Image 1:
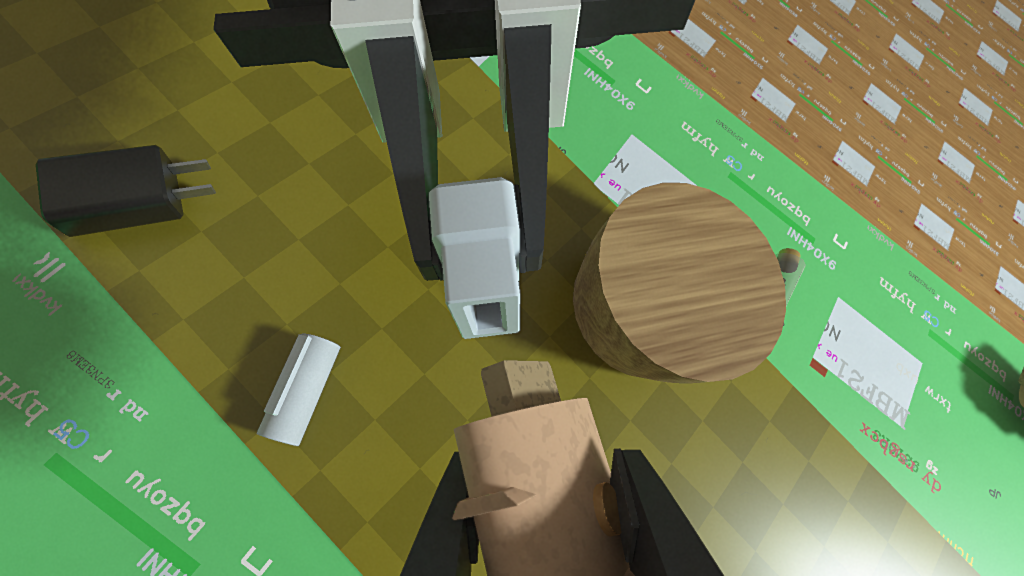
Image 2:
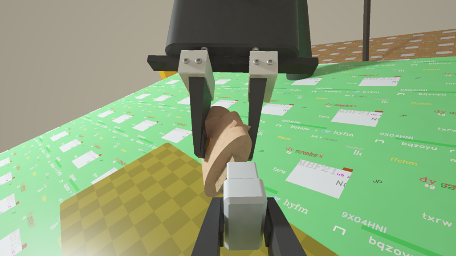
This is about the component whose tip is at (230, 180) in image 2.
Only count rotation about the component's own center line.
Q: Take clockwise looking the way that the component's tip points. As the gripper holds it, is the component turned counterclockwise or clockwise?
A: Counterclockwise

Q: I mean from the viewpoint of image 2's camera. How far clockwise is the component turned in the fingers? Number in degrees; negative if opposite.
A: +28

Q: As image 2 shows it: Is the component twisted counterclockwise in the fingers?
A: No
